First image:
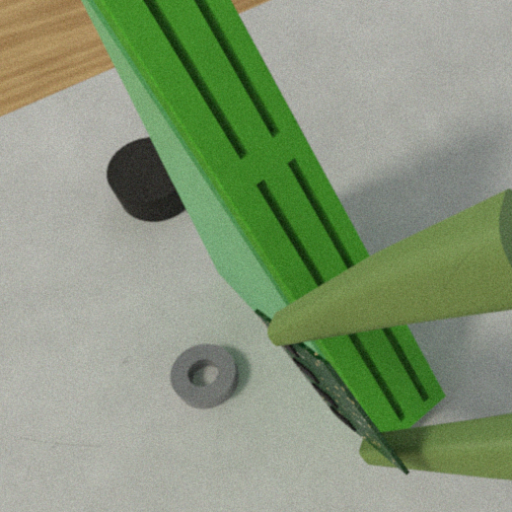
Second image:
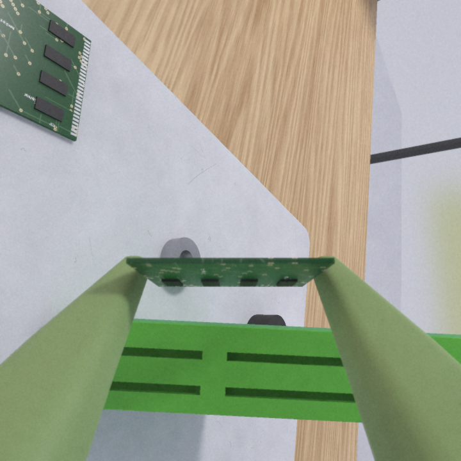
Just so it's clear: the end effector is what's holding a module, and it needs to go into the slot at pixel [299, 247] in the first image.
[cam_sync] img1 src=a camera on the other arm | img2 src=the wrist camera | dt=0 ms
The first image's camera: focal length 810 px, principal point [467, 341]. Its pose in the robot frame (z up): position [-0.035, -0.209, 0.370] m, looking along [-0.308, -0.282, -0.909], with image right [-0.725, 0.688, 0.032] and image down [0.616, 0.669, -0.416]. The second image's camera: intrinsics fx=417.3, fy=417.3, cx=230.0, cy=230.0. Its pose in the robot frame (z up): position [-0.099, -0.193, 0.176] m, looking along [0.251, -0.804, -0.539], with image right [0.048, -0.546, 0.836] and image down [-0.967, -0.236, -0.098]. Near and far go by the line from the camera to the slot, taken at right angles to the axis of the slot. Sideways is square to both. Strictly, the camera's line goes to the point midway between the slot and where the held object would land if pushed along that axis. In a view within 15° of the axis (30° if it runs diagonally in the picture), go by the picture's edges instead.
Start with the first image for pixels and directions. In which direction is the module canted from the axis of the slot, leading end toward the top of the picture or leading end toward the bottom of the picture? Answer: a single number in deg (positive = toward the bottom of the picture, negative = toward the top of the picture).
0

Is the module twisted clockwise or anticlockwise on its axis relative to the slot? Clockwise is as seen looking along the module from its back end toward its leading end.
anticlockwise
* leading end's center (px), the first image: [297, 363]
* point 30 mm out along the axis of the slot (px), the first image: [336, 268]
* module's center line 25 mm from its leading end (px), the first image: [327, 388]
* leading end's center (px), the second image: [230, 285]
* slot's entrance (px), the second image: [297, 360]
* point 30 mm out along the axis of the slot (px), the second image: [310, 364]
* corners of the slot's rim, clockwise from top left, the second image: [227, 352], [367, 359], [368, 368], [226, 361]
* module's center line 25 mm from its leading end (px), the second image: [230, 276]
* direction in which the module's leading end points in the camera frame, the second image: [0.00, 0.25, 0.97]
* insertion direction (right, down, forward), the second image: [0.00, 0.25, 0.97]
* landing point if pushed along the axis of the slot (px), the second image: [230, 289]
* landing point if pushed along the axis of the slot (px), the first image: [278, 348]
